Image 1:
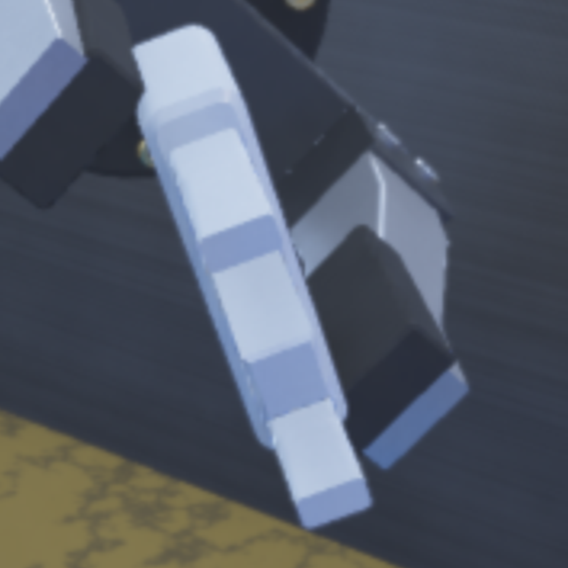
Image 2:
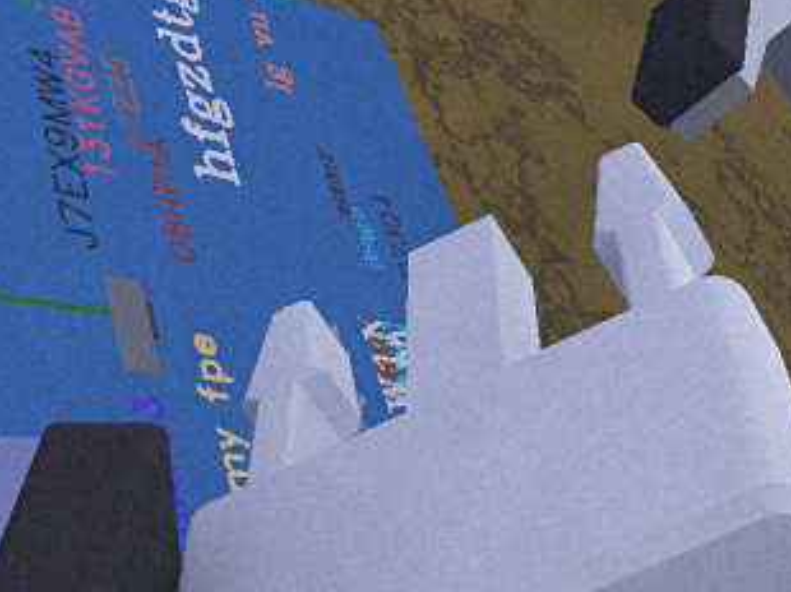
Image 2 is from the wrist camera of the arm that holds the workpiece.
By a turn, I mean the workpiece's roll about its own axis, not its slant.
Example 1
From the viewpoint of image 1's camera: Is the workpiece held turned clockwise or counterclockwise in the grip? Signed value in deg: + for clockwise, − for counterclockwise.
28.2
